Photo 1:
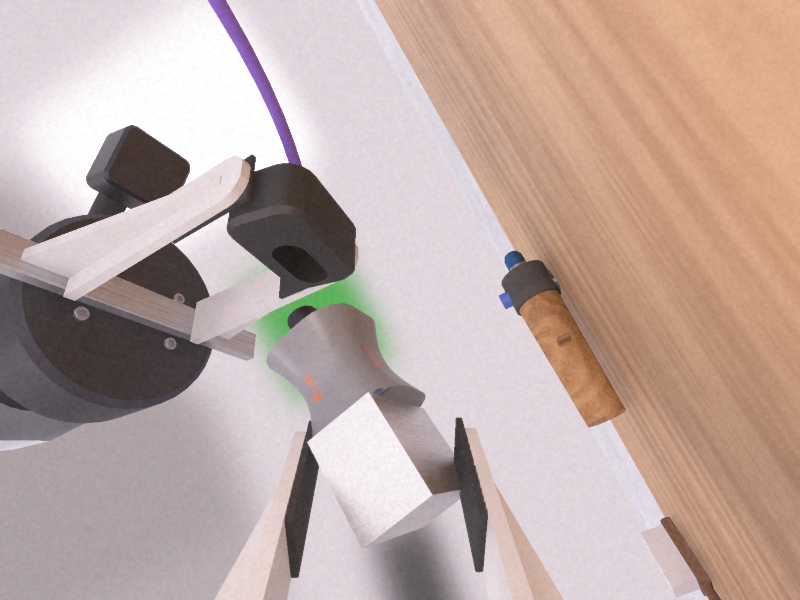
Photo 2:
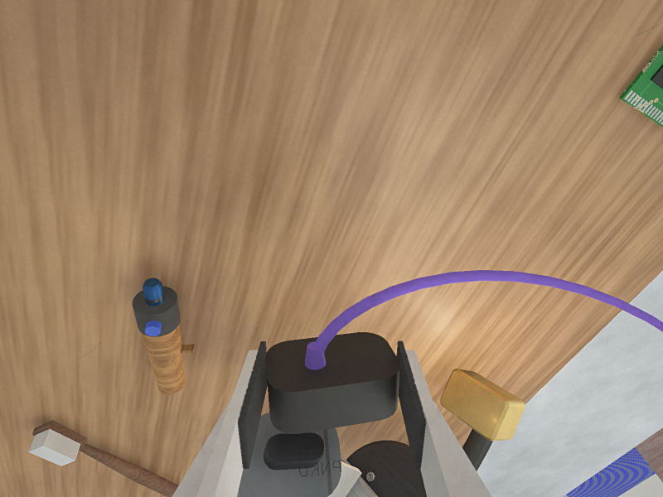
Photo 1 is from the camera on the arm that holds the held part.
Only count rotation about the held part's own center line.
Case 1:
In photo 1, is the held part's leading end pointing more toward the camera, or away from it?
Away

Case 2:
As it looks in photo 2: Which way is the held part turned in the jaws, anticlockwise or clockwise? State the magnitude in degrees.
Clockwise, 28°

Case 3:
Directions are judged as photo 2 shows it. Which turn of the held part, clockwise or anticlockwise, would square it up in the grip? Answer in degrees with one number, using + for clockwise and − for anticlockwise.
-28

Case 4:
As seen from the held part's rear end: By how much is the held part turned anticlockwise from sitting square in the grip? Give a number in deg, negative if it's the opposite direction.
28

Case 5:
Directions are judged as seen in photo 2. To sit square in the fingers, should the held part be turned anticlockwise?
Yes
